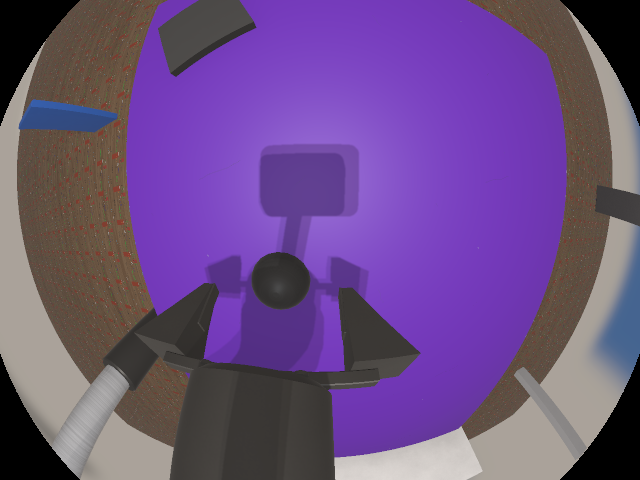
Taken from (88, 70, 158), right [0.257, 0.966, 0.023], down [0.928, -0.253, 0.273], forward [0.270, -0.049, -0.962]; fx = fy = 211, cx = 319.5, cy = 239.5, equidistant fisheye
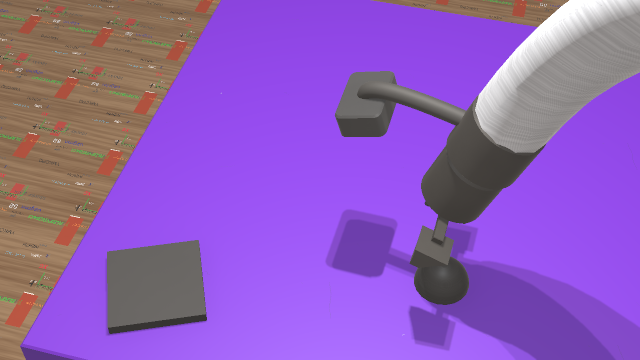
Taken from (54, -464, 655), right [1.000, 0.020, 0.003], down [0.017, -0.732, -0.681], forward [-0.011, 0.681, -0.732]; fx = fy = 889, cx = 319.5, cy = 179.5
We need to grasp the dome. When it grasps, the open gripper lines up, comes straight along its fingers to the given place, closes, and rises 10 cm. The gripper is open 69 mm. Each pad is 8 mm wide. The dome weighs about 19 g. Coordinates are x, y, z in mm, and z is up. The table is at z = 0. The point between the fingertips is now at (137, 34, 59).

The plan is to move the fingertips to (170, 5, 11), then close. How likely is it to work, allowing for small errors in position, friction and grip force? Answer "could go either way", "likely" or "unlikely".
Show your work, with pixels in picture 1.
Open fingertips: (227, 300) and (306, 304)
Their height above the table: 11 mm
Way in: clear.
The fingers overlap it by 8 mm from their tips.
They meet a corner or a slope.
That's too steep for friction to hold.
Answer: unlikely

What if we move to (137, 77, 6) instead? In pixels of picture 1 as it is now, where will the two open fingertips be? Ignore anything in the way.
(294, 242) and (384, 243)
